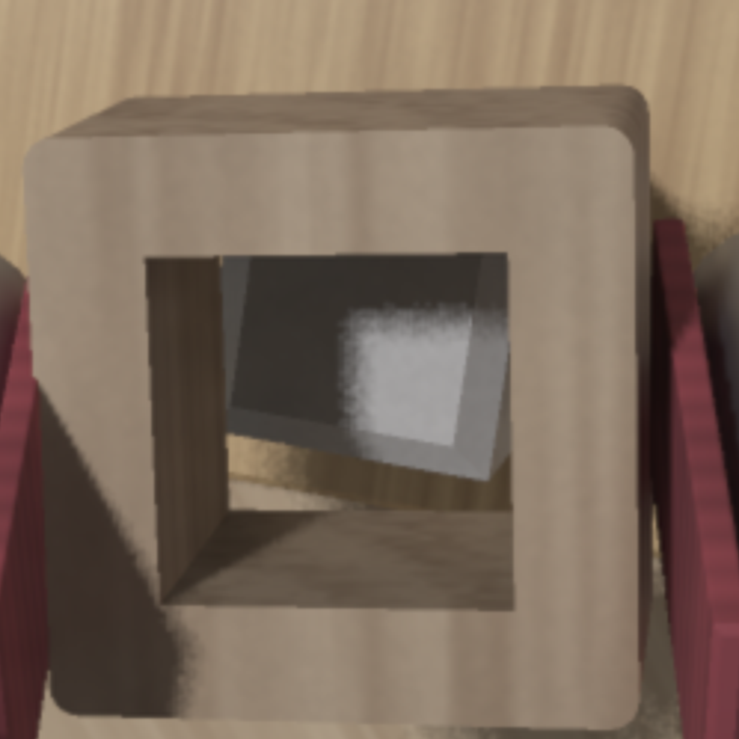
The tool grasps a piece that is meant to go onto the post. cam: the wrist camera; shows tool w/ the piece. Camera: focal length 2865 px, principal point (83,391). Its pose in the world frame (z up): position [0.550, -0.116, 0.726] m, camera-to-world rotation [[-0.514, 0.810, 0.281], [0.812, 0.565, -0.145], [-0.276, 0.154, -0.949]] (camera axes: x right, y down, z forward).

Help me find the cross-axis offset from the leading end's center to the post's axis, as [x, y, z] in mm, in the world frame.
[-0.4, -2.6, 0.0]

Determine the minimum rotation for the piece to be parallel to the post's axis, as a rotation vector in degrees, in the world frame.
[4, 0, 0]

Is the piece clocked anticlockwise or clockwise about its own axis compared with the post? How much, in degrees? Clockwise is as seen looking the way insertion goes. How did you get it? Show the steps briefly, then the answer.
Across its leading end, its midline runs from (121,357) to (651,355)
Matched to the post, that would run from (123,315) to (648,398)
So it's rolled about 9° anticlockwise
Final answer: 9° anticlockwise

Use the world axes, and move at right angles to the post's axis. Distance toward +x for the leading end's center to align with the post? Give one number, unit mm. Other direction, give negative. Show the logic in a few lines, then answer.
Move to the right ≈ -2.0 mm, along [-0.53, 0.84, 0.00]
Move toward the bottom of the picture ≈ -1.8 mm, along [0.84, 0.53, 0.00]
x: -2.0 × -0.53 + -1.8 × 0.84 = -0.5 mm
Final answer: -0.5

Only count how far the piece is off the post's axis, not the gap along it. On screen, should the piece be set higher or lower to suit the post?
higher

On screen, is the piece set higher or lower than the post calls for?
lower

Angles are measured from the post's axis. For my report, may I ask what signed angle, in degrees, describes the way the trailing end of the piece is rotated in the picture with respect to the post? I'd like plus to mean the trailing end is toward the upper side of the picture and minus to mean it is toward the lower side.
-3°

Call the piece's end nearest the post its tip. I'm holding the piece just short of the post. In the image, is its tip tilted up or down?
Up

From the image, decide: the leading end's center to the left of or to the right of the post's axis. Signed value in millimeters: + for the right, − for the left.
2.0

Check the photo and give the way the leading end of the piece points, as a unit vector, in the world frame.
[-0.01, -0.07, -1.00]

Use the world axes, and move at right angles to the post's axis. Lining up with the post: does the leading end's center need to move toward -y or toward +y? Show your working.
Move to the right ≈ -2.0 mm, along [-0.53, 0.84, 0.00]
Move toward the bottom of the picture ≈ -1.8 mm, along [0.84, 0.53, 0.00]
y: -2.0 × 0.84 + -1.8 × 0.53 = -2.6 mm
Final answer: -y
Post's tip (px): (356,314)
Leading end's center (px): (380,356)
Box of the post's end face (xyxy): [230, 183, 487, 446]
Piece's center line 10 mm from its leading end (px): (356,392)
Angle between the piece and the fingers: 24°
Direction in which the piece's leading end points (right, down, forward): [0.22, -0.20, 0.95]

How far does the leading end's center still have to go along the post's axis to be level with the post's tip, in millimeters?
Unclear when looking along the axis: roughly 0 to 7 mm. A side view would settle it.
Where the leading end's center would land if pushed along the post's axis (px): (391,347)
